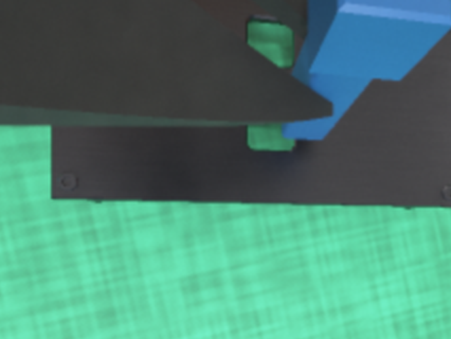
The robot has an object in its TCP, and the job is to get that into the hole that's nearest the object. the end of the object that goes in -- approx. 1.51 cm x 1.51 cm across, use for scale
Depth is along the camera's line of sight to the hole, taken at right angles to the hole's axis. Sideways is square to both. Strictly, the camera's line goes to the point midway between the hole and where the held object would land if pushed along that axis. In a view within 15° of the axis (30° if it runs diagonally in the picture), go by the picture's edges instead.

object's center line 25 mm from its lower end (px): (318, 92)
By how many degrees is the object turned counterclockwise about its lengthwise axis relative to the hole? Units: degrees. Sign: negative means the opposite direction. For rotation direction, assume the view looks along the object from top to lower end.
0
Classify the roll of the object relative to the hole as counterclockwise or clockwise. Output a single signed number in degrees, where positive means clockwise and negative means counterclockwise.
0
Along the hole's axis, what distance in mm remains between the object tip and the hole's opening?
Unclear at this size: roughly 6 to 26 mm. A closer look would settle it.
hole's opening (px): (271, 126)
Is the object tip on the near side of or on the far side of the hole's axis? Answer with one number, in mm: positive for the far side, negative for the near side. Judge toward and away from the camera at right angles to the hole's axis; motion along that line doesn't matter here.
5
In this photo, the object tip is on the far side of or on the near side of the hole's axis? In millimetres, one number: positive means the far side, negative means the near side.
5
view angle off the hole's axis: 16°
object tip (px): (303, 117)
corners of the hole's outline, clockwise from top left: (247, 101), (294, 104), (294, 150), (247, 148)
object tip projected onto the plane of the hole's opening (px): (297, 126)
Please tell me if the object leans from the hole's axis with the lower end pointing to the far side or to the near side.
near side
